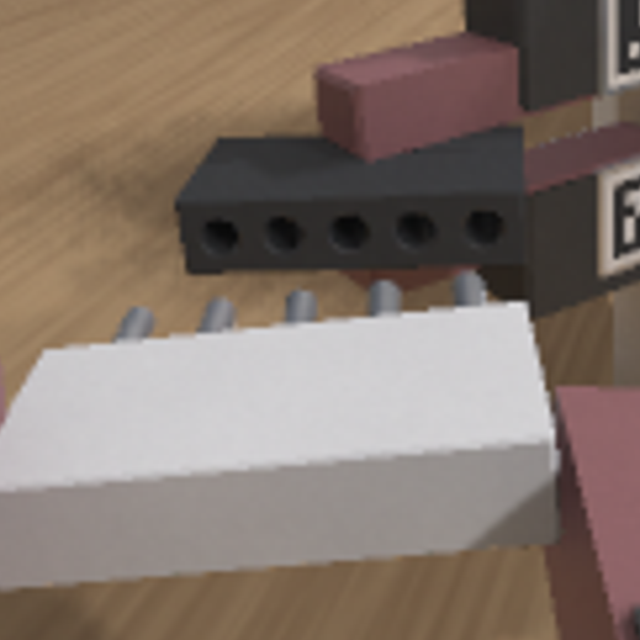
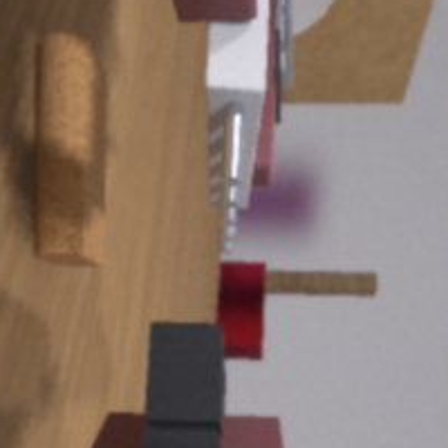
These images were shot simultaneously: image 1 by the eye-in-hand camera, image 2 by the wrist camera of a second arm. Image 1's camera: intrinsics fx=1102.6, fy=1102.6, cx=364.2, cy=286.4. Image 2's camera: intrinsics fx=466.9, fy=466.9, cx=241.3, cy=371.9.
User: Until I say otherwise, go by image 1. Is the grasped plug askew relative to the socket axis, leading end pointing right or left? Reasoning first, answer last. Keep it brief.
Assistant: Leading end at (301, 304)
30 mm back along its center line: (267, 490)
If it were straight, that would be at (231, 498)
The difference has a component of 31.8 px right
At about 13.86 px/mm, that's 31.8 / 13.86 = 2.3 mm
Its back end leans asin(2.3 / 30) = 4° that way, so its leading end points left
Final answer: left
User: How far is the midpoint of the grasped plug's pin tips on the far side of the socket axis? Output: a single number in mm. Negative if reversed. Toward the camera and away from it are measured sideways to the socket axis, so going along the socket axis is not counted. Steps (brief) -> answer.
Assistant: Image 1: leading end at (301, 304), socket at (348, 234)
Image 2: leading end at (227, 222), socket at (197, 355)
Let g be the gap along the axis, d the offset away from image 1's camera, and s the offset to the right in image 1
s ≈ -2.3 mm
In image 1 it looks 7.8 mm out along the axis: 0.43 g + 0.9 d + 0.02 s = 7.8
In image 2 it looks 26.1 mm out along the axis: 0.98 g - 0.1 d + 0.2 s = 26.1
Solving: g = 26.7 mm, d = -4.0 mm
Final answer: -4.0
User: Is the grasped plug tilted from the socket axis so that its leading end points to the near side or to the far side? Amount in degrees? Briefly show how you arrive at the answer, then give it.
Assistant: If it were straight, the grasped plug would be seen about 30° from end-on
It's seen about 27° from end-on
Its back end leans 30 - 27 = 3° to the near side, so its leading end points to the far side
Final answer: far side, 3°
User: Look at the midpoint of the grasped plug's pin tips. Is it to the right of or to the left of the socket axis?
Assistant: left
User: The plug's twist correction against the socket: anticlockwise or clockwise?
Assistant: The twist correction is clockwise.
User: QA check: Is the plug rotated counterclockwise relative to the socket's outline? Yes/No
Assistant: Yes
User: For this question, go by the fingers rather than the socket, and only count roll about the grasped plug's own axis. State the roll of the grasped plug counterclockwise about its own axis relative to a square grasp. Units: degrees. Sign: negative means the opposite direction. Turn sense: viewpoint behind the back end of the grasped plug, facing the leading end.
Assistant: 10
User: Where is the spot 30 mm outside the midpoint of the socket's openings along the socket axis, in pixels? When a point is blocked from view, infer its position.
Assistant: (307, 363)
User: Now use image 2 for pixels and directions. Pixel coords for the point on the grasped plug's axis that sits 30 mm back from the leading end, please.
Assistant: (235, 79)
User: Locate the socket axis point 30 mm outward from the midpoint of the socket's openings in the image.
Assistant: (204, 205)
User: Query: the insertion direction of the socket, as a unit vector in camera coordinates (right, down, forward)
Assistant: [-0.02, 0.98, -0.19]
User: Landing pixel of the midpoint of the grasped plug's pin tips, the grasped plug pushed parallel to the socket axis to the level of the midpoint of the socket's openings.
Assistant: (223, 356)
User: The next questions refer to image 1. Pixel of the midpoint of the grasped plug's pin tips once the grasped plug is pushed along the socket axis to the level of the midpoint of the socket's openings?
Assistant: (340, 197)
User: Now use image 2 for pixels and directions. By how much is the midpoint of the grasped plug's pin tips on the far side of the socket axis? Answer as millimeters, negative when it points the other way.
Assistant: 0.3
